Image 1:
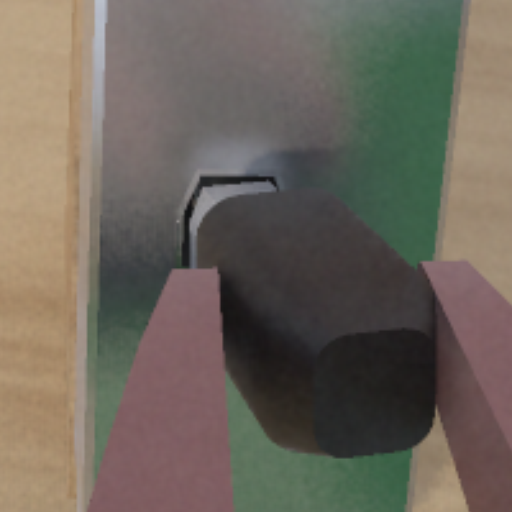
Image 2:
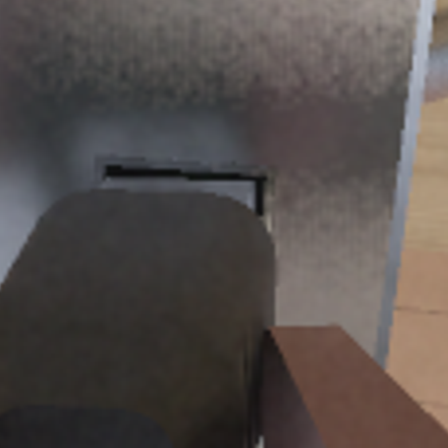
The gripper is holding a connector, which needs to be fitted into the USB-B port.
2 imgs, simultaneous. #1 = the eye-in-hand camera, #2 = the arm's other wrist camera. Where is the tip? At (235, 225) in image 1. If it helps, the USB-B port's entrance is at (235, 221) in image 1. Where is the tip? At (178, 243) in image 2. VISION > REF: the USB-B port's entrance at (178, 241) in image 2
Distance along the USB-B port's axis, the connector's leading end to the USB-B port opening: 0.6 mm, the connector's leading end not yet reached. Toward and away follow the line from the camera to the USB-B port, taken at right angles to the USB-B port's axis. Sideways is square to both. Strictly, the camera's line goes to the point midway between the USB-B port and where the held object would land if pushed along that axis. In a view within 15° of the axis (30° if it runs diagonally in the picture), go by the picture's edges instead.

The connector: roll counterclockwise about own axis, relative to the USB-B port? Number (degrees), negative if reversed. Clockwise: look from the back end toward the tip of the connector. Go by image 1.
+5
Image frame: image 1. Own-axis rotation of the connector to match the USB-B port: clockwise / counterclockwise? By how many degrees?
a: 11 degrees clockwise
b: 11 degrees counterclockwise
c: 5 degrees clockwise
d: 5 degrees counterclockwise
c
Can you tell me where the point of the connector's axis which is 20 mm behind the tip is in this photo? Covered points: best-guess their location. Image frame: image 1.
(301, 304)
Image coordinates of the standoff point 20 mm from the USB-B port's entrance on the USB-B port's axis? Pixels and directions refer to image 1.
(264, 303)
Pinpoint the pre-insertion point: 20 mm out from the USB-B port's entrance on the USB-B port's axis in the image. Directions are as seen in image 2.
(186, 364)
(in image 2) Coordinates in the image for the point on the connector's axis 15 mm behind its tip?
(144, 332)
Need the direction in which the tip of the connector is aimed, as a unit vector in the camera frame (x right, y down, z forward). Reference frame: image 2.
[0.21, -0.40, 0.89]
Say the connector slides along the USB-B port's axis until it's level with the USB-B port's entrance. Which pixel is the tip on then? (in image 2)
(178, 240)
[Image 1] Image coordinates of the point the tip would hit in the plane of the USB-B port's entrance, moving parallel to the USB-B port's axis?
(235, 223)
